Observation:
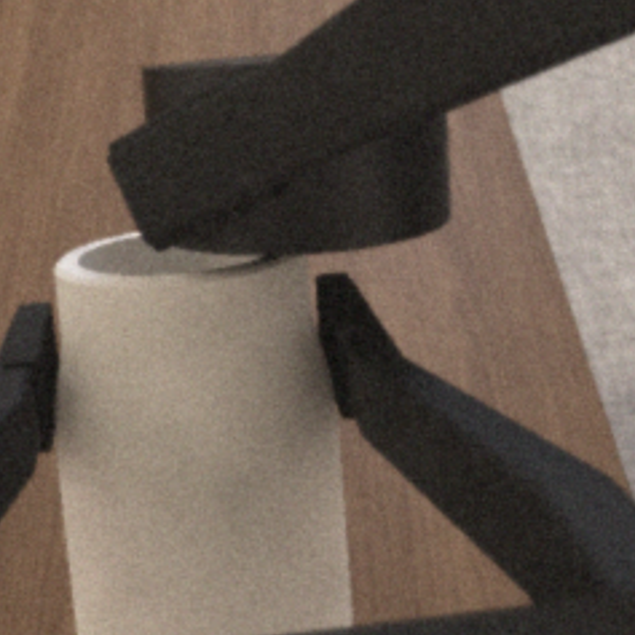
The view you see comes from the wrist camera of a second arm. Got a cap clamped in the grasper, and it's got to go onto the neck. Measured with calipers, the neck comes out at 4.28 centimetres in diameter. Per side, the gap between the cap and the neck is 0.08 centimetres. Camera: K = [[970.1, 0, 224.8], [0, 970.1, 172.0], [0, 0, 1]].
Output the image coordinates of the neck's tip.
(180, 249)
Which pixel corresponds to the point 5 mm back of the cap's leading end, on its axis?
(299, 191)
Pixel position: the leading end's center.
(301, 221)
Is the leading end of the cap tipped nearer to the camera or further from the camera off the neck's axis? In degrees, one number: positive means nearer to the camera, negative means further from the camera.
0
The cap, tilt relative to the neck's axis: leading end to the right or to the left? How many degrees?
1° left
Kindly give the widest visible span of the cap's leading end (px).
295
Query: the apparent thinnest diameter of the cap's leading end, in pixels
59
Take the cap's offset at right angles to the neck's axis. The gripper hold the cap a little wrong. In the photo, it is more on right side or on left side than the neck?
Right side
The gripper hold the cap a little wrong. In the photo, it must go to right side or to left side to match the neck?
Left side
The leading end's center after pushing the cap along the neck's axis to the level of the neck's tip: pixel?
(303, 246)
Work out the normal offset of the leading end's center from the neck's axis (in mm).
21.4
